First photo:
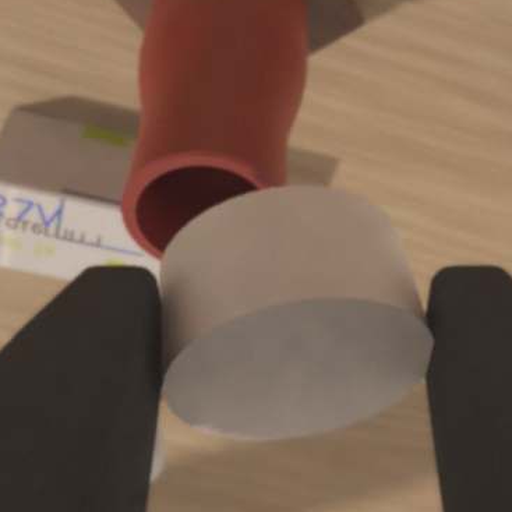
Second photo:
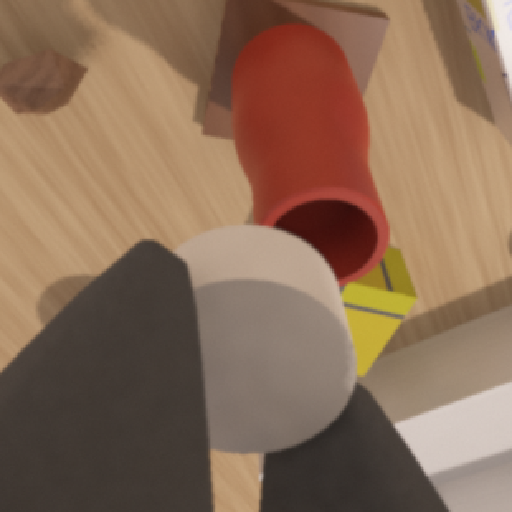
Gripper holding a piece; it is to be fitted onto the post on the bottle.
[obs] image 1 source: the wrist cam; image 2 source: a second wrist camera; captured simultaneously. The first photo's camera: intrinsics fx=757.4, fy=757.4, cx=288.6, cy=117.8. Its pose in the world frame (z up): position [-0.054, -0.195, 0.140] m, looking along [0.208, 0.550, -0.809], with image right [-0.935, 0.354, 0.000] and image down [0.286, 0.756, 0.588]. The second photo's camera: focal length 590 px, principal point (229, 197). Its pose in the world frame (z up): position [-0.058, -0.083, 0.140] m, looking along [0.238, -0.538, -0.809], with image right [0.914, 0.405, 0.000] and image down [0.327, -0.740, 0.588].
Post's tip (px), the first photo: (204, 218)
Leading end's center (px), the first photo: (281, 265)
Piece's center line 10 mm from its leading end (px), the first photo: (296, 347)
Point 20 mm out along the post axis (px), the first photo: (187, 343)
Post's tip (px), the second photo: (322, 243)
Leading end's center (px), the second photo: (244, 308)
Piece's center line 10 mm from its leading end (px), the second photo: (245, 355)
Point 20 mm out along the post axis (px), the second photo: (341, 339)
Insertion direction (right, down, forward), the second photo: [0.00, -0.59, 0.81]
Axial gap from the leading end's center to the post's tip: 15.8 mm
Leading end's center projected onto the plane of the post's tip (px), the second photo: (242, 235)
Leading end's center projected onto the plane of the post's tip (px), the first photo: (282, 172)
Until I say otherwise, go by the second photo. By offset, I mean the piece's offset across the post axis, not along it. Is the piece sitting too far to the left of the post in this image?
Yes
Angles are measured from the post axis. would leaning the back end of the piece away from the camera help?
yes
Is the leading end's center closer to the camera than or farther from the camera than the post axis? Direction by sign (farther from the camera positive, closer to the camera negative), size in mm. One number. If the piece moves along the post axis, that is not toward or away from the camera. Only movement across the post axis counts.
-3.5
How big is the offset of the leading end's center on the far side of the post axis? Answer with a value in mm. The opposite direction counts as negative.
-3.5
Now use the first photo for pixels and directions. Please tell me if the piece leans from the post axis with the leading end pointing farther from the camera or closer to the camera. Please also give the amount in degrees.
Closer, 6 degrees
